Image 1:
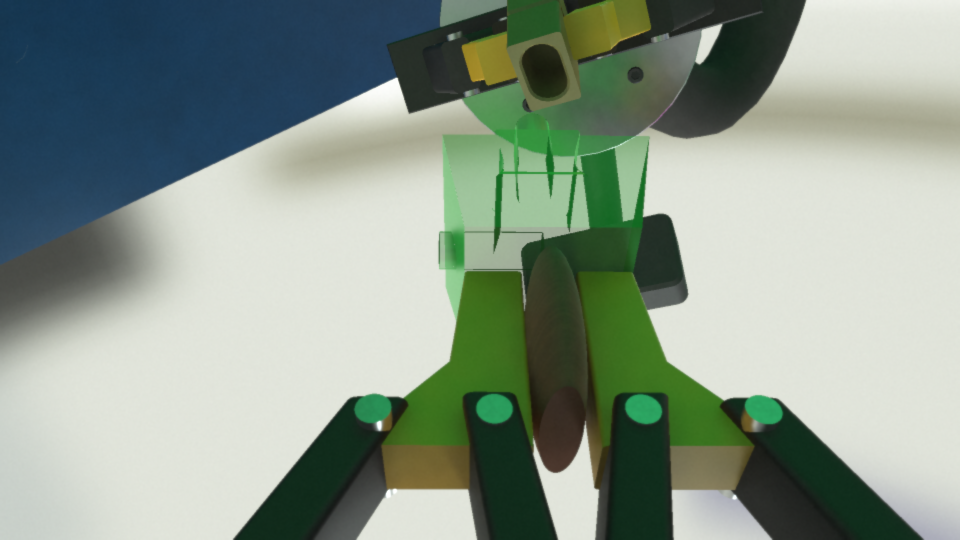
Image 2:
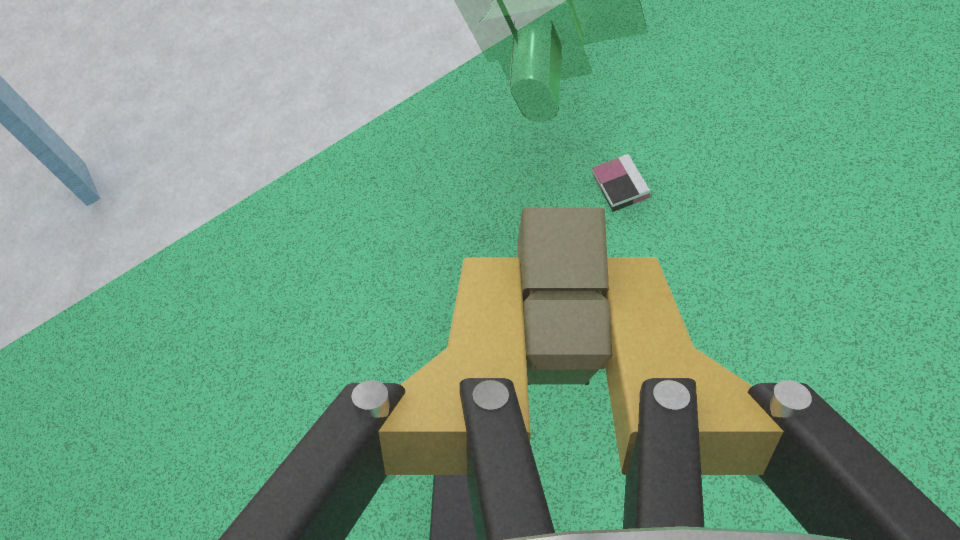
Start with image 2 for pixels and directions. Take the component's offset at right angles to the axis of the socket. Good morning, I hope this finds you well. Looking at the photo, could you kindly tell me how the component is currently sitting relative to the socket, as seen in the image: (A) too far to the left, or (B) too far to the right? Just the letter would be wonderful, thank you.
A
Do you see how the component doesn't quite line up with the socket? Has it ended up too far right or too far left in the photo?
It's ended up too far left.
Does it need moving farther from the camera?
No.
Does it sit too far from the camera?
Yes.
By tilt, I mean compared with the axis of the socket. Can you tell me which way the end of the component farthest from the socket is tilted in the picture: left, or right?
Right
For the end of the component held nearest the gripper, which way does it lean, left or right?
right
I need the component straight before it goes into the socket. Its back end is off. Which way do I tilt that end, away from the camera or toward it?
Toward the camera.
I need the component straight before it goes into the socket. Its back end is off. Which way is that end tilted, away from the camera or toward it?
Away from the camera.
